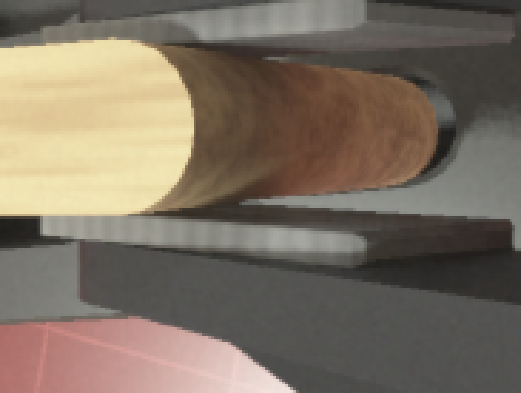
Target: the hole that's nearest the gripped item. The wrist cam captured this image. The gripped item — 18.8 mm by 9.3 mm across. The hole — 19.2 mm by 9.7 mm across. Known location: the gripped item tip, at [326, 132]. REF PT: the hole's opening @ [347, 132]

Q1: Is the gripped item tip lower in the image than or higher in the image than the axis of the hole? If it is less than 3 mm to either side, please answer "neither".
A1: neither

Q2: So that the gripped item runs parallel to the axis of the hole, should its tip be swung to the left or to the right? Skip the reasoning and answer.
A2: Left

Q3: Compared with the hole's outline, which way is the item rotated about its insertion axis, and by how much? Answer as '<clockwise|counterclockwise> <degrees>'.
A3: clockwise 5

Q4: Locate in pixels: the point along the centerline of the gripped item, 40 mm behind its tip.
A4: [89, 130]

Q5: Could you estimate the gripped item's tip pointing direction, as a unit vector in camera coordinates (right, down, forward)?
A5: [0.56, 0.00, 0.83]

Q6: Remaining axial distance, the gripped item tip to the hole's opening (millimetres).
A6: Unclear when looking along the axis: about 7 to 19 mm. A side view would help.

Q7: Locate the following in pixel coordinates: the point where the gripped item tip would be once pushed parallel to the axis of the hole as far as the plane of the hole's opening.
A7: [352, 132]

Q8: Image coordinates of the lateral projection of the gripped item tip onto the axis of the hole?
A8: [321, 132]

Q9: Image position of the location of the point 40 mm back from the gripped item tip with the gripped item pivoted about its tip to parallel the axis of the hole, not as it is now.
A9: [162, 133]
